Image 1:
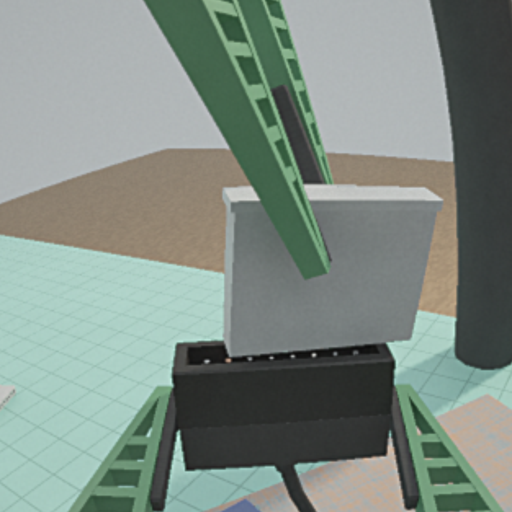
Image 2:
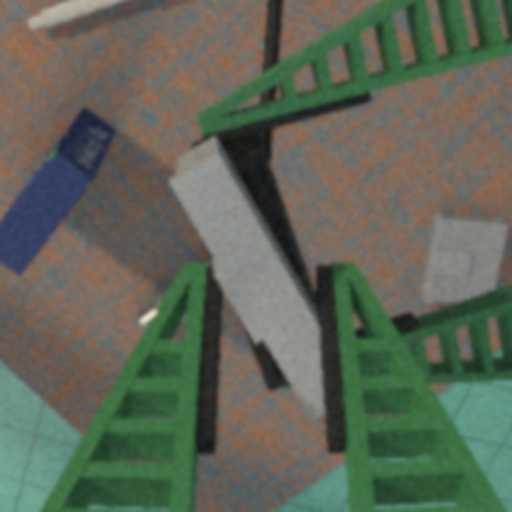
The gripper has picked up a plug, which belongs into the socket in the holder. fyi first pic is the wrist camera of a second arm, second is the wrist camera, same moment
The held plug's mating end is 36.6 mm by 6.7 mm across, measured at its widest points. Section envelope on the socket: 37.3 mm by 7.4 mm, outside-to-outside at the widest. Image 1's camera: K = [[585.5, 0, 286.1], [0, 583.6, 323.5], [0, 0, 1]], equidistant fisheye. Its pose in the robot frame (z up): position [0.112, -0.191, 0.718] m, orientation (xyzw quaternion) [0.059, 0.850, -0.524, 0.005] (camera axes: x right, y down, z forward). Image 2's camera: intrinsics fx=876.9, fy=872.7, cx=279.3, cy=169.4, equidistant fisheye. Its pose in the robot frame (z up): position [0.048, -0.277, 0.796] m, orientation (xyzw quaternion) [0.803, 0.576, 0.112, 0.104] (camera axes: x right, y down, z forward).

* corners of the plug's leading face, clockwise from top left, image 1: (222, 338), (397, 324), (411, 341), (229, 357)
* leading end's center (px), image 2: (253, 242)

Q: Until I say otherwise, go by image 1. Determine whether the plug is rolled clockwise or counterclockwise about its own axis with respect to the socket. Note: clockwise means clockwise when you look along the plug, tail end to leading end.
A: counterclockwise
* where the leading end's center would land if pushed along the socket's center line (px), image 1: (319, 349)
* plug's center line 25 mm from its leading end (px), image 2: (264, 283)

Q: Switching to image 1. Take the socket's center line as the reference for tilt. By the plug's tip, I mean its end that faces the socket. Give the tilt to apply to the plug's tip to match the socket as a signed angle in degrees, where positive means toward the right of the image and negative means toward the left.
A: +5°

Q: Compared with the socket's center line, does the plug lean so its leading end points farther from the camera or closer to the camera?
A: farther

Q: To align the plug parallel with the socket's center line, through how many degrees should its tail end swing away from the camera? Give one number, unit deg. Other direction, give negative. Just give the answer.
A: 4

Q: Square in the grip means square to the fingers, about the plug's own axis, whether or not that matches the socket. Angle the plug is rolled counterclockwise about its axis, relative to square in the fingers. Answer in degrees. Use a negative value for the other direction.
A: 29
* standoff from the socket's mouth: 2.1 mm
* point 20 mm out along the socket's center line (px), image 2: (267, 327)
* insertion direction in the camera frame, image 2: [-0.05, -0.25, 0.97]
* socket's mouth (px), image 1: (282, 350)
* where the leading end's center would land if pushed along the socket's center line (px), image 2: (253, 238)
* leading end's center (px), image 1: (319, 339)
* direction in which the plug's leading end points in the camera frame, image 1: [-0.08, 0.86, 0.51]
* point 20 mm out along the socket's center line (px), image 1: (279, 253)
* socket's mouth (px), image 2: (263, 277)
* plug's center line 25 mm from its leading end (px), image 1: (334, 218)

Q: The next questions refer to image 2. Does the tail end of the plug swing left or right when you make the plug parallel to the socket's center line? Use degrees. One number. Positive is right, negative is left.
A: -3

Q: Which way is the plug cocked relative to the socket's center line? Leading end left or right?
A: left
